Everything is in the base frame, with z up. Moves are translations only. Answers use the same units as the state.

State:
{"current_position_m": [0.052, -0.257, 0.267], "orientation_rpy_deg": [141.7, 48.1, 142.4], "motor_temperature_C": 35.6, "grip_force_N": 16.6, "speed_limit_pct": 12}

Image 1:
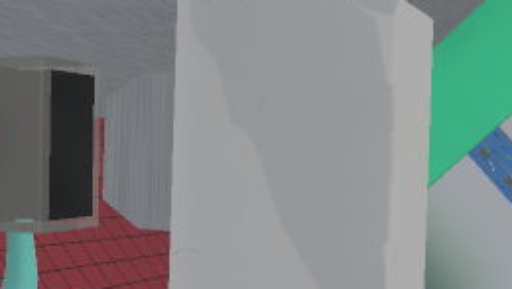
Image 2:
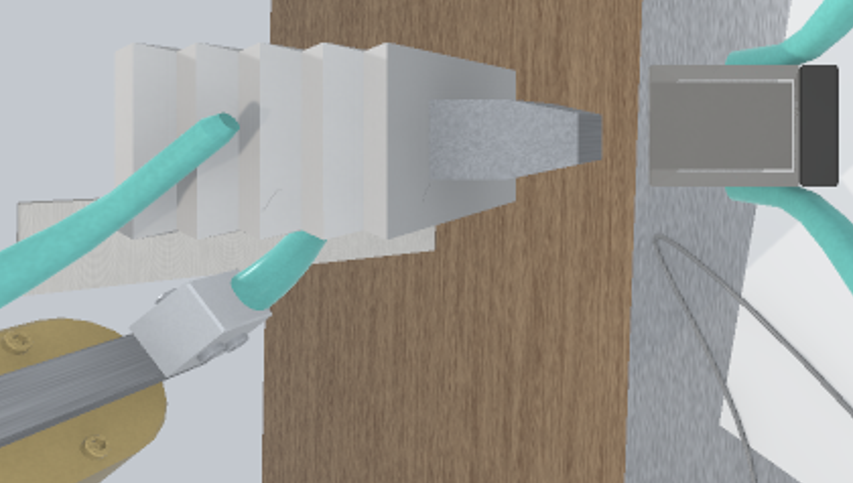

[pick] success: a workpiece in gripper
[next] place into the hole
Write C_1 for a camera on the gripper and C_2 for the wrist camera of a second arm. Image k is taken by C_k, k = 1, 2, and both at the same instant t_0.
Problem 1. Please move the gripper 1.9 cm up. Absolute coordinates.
[0.052, -0.257, 0.286]
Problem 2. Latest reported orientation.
[141.7, 48.1, 142.4]
